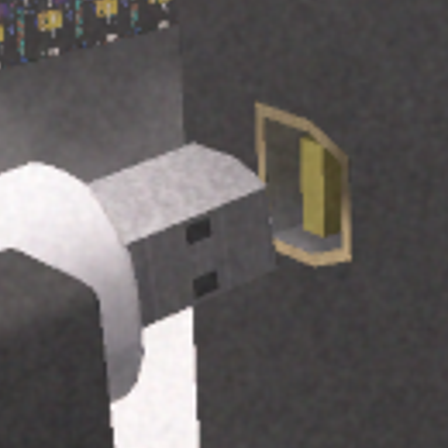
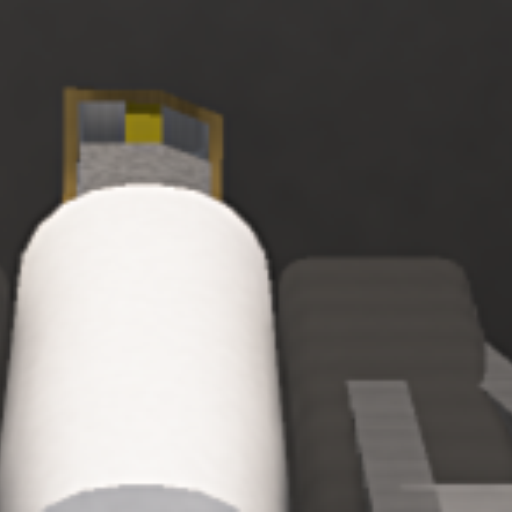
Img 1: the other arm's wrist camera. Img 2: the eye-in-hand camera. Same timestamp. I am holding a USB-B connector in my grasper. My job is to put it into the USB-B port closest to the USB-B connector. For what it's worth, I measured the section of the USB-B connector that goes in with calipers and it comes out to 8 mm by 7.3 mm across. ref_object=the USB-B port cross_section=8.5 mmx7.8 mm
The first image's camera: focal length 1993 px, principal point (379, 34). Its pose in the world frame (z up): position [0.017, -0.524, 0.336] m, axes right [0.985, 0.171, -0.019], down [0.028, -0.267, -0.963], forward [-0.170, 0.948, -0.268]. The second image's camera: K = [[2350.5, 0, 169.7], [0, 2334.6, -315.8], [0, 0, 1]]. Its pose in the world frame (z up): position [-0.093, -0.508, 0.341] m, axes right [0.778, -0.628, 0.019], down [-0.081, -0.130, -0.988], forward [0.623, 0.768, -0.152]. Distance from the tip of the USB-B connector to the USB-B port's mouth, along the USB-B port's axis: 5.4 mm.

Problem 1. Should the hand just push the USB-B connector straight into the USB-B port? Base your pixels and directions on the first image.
No. Swing the USB-B connector's rear end 5° toward the top of the picture and 2° toward the viewer, pivoting on its tip. Then slide it straight in.
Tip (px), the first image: (239, 212)
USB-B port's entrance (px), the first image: (303, 190)
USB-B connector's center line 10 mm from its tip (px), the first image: (109, 267)
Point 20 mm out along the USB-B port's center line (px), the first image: (41, 272)
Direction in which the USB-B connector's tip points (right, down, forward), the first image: [0.74, -0.27, 0.61]
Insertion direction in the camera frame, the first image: [0.75, -0.19, 0.64]
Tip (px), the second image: (145, 205)
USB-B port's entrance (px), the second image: (142, 170)
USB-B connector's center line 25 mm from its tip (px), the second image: (142, 447)
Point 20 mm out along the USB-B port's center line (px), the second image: (140, 310)
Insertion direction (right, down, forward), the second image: [-0.01, -0.15, 0.99]
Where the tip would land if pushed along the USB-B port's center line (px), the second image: (145, 171)
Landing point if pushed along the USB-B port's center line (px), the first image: (305, 191)
